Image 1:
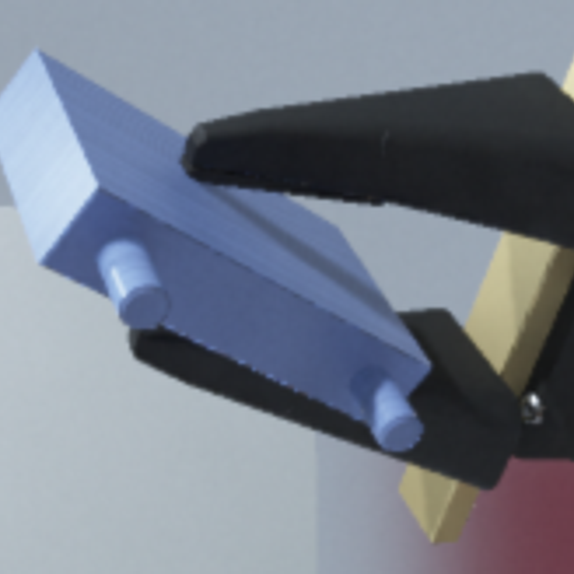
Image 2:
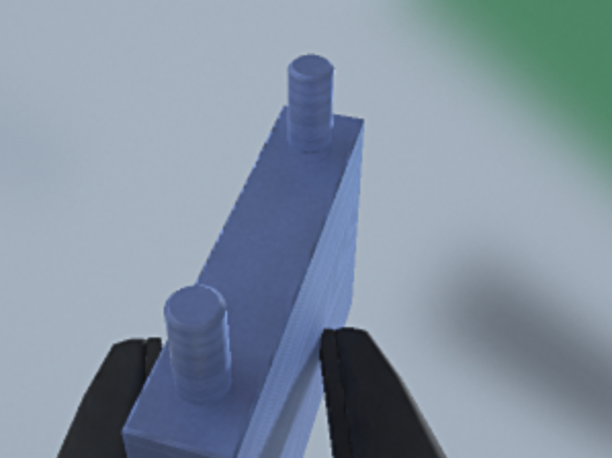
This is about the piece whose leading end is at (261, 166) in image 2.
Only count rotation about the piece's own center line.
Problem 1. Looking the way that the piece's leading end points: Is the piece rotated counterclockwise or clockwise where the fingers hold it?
counterclockwise

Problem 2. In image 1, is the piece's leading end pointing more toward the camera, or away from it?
toward

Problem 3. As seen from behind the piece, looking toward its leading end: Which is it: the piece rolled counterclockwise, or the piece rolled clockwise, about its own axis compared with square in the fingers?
counterclockwise

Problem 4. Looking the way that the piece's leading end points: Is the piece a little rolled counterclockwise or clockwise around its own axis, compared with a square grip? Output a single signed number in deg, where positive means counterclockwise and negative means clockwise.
+21
